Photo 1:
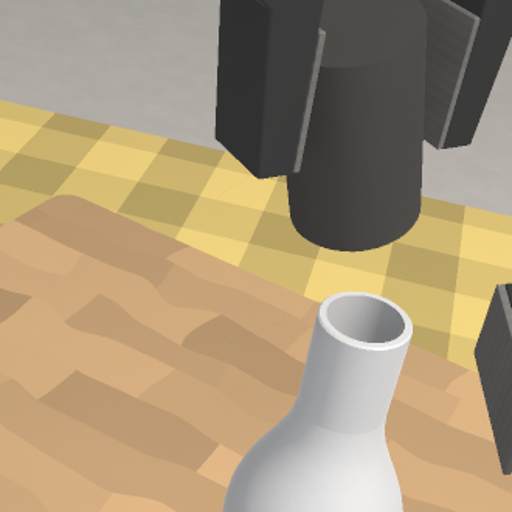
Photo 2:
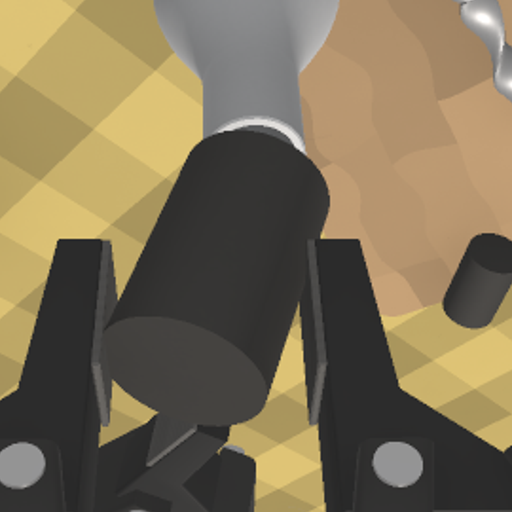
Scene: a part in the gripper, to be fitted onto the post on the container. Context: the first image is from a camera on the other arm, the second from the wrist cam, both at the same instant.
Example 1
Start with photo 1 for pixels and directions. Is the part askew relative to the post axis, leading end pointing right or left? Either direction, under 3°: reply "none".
right
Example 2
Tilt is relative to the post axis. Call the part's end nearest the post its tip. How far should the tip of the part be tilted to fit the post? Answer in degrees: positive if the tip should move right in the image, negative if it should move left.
-12°
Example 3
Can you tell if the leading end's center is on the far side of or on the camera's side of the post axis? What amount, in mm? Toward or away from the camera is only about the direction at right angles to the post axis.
far side, 5.4 mm
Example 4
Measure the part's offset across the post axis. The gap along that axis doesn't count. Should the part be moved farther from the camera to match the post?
No
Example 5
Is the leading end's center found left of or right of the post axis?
left
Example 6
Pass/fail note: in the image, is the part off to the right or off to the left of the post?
Off to the left
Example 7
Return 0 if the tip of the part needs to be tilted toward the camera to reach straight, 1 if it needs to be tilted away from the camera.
0
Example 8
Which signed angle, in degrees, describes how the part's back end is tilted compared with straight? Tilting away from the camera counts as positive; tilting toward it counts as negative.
-13°
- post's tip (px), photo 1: (365, 318)
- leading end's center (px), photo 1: (354, 208)
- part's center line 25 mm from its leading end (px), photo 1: (349, 59)
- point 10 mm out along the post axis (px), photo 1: (380, 264)
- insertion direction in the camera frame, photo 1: [-0.11, 0.76, 0.65]
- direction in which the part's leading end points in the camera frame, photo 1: [0.14, 0.63, 0.76]
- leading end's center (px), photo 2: (256, 189)
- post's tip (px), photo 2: (254, 159)
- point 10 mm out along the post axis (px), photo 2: (256, 207)
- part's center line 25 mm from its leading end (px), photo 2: (195, 339)
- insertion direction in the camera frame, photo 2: [-0.01, -0.78, 0.63]
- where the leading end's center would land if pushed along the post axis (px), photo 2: (252, 114)
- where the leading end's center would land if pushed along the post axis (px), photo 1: (334, 290)
